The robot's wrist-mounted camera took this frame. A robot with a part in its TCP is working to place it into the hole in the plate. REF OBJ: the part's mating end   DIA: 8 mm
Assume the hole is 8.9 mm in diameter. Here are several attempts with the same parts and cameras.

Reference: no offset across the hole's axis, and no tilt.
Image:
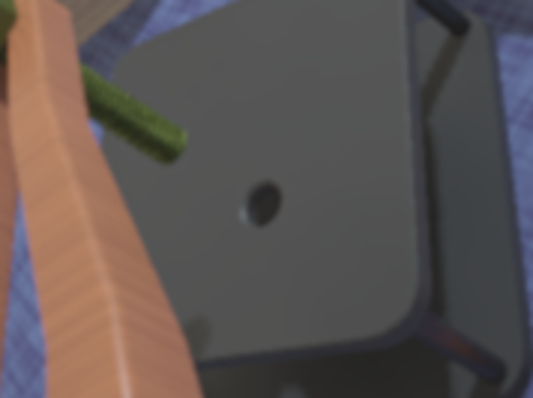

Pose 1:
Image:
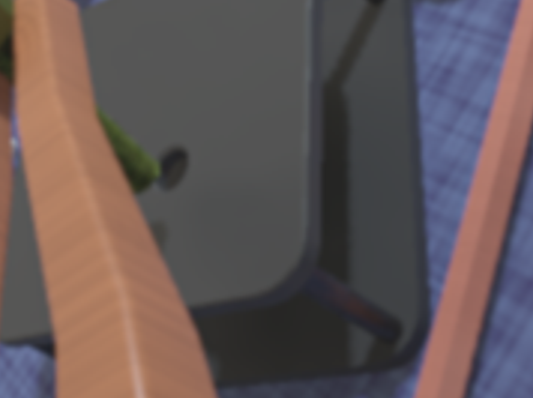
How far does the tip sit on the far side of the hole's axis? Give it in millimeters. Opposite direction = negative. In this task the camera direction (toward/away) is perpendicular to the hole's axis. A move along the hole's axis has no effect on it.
-5.8
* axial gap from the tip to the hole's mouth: 8.5 mm

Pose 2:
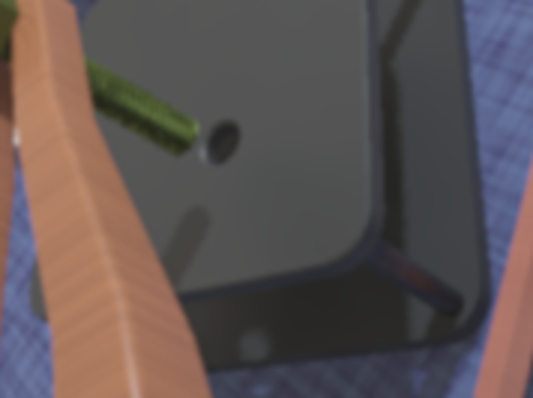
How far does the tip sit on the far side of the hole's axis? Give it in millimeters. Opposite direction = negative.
-4.5
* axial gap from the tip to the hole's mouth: 11.2 mm

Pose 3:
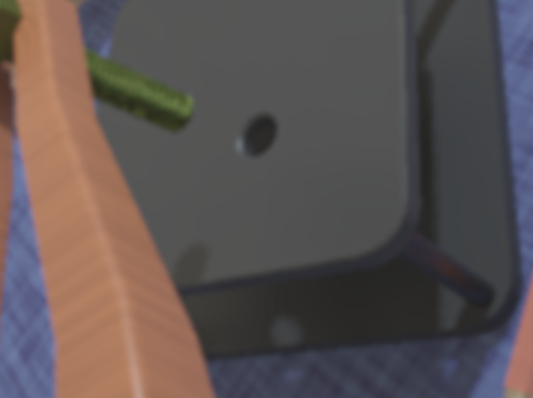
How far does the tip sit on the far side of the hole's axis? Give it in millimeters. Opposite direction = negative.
-1.5
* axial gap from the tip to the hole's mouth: 19.5 mm

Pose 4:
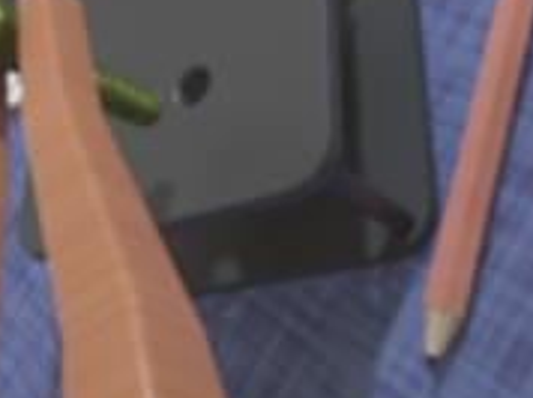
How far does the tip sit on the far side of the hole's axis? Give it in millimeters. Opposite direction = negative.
-7.0
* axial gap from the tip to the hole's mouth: 11.9 mm

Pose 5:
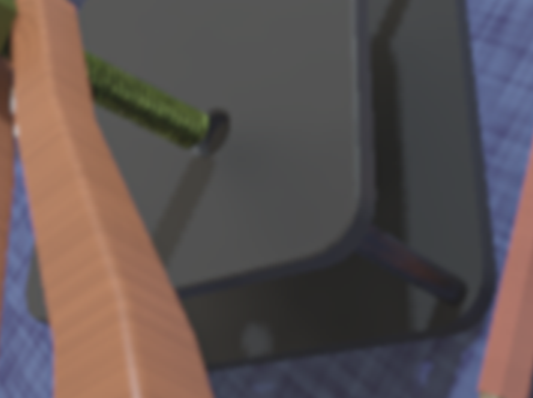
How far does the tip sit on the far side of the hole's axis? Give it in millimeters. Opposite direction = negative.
-2.1
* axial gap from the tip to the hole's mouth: 4.9 mm

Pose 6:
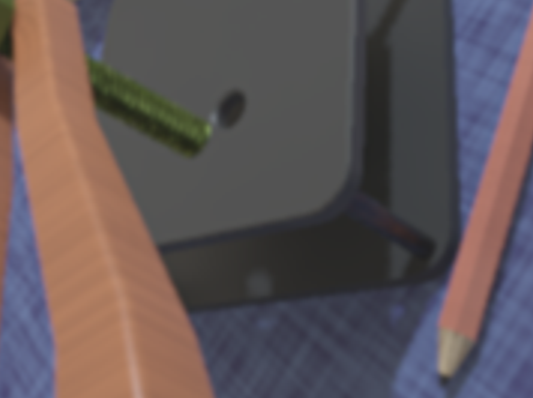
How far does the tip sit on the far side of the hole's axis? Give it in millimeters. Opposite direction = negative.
-32.5
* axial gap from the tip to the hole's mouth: 27.3 mm

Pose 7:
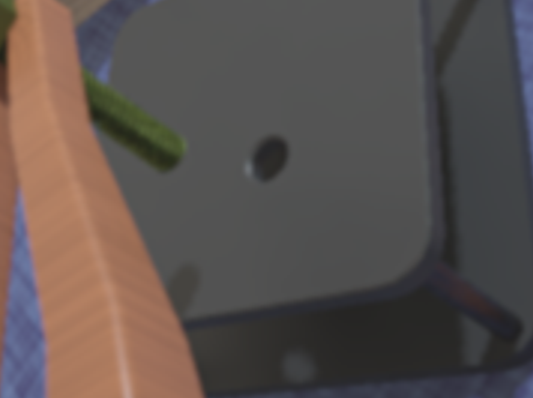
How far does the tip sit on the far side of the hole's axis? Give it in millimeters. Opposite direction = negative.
+2.7
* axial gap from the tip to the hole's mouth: 16.7 mm
